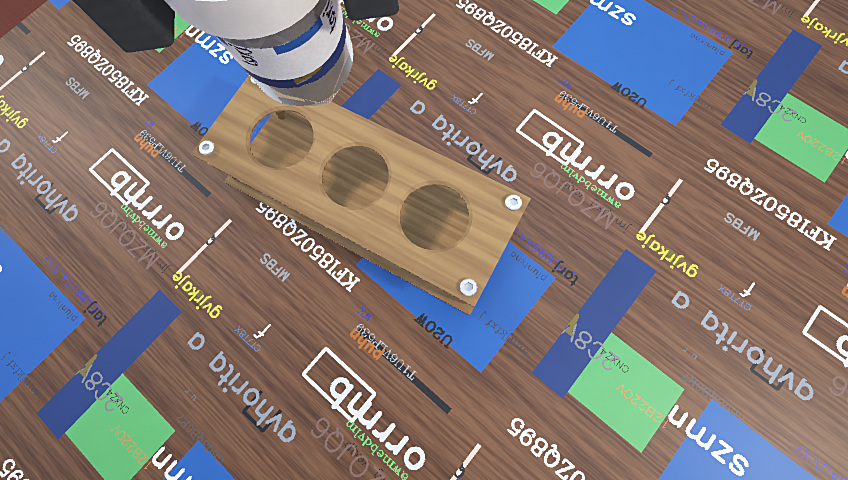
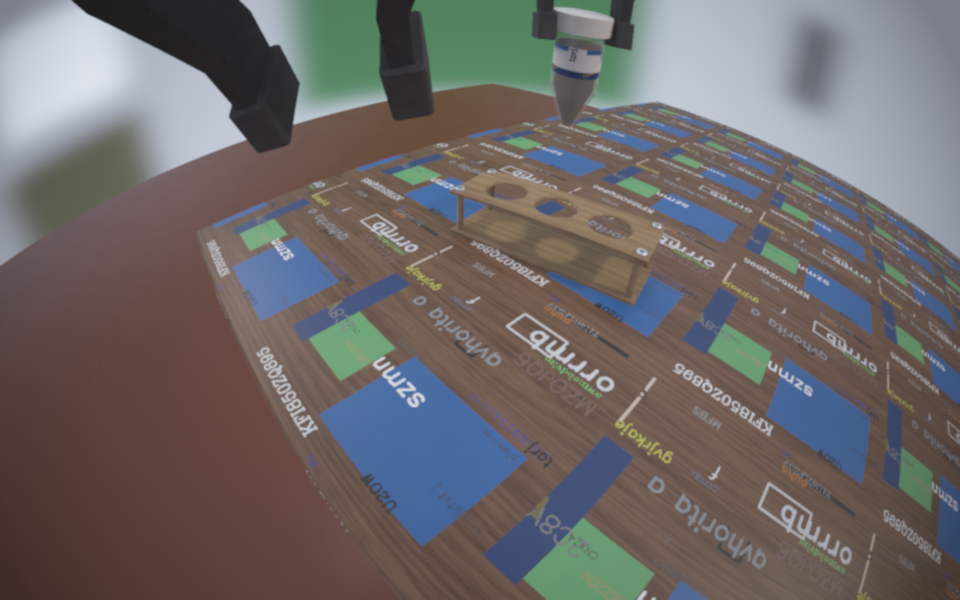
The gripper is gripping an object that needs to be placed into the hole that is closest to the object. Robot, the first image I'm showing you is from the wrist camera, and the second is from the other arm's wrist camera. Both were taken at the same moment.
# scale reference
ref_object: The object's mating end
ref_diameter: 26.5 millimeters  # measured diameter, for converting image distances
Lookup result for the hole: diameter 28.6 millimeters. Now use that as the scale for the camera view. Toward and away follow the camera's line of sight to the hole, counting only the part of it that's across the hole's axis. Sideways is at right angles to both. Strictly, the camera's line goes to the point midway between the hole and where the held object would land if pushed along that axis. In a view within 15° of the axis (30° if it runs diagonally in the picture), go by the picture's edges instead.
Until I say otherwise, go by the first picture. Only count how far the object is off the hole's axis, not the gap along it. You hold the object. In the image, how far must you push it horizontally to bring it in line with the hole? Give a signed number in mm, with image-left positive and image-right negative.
+1.4 mm
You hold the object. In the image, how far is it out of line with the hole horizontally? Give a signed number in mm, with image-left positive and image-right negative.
-1.4 mm
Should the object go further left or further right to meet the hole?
left
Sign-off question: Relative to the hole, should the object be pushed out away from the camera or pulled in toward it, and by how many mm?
In toward the camera, 2.0 mm
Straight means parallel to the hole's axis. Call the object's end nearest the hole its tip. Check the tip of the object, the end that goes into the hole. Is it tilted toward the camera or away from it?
Away from it
